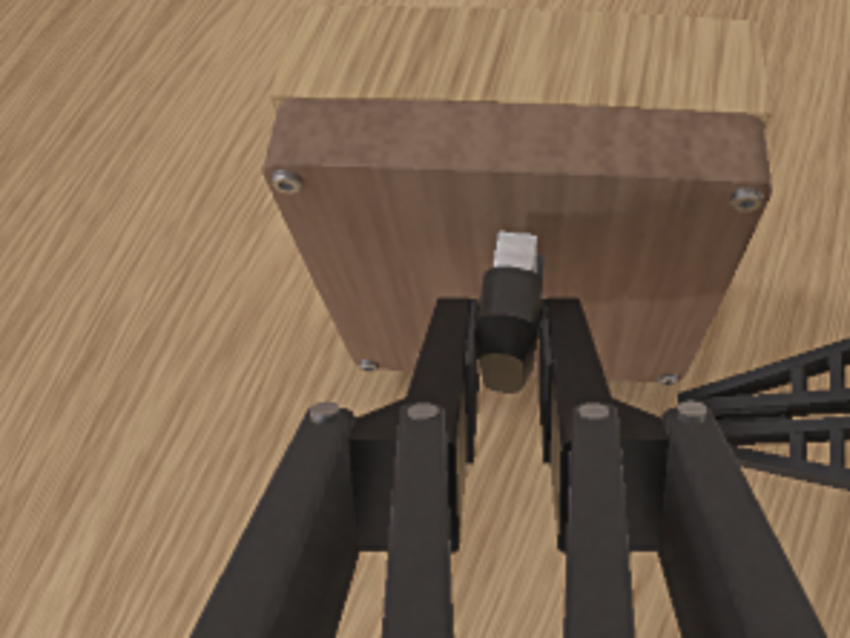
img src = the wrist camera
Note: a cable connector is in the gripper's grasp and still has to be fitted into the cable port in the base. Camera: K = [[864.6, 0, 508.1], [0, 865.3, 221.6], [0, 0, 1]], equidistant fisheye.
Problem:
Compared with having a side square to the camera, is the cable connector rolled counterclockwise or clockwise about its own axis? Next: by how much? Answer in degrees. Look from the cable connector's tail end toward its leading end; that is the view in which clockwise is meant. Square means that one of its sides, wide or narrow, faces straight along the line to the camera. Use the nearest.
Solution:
counterclockwise, 3°
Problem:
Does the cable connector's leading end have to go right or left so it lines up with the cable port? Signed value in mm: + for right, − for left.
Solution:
2.2
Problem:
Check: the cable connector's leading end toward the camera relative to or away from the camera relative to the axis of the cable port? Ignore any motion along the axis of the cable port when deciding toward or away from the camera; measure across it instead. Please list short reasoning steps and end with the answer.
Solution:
Leading end at (517, 267), cable port at (526, 283)
Gap along the axis ≈ 7.9 mm
Pushed straight in, it lands at (519, 235)
Its miss has a component of 47.3 px toward the camera
Scale that way ≈ 1.96 px/mm
Offset = 47.3 / 1.96 = 24.1 mm
Answer: toward
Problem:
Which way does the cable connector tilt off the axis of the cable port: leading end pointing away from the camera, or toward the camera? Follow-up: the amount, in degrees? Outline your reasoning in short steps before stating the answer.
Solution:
Leading end at (517, 267)
20 mm back along its center line: (505, 352)
If it were straight, that would be at (512, 352)
The difference has a component of 0.1 px away from the camera
At about 1.74 px/mm, that's 0.1 / 1.74 = 0.1 mm
Its tail end leans asin(0.1 / 20) = 0° that way
Answer: 0°
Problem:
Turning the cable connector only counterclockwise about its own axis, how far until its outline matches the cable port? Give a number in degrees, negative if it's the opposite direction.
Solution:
1
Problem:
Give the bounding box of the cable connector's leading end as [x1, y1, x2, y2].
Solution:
[498, 230, 537, 298]
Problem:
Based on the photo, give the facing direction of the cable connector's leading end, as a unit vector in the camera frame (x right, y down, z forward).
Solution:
[0.13, -0.86, 0.49]
